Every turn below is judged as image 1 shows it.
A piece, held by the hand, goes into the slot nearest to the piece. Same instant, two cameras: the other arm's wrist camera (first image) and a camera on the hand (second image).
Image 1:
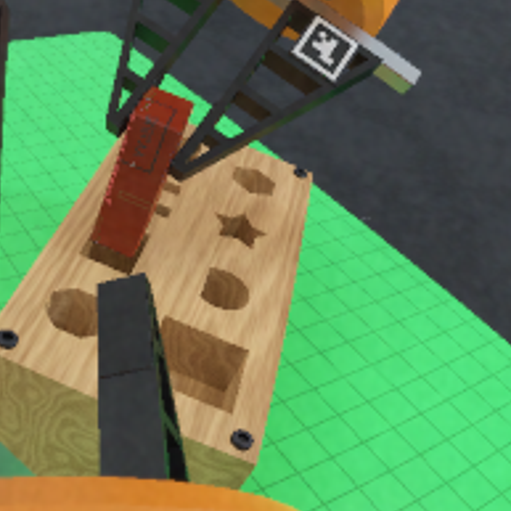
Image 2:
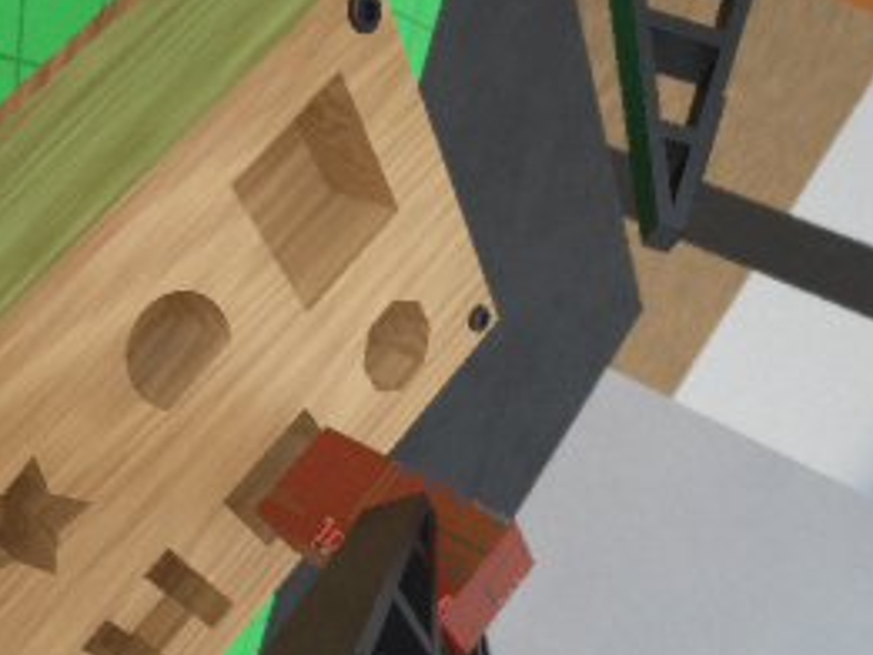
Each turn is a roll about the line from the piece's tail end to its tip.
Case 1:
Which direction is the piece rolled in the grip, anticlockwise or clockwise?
anticlockwise
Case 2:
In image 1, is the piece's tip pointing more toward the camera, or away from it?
away
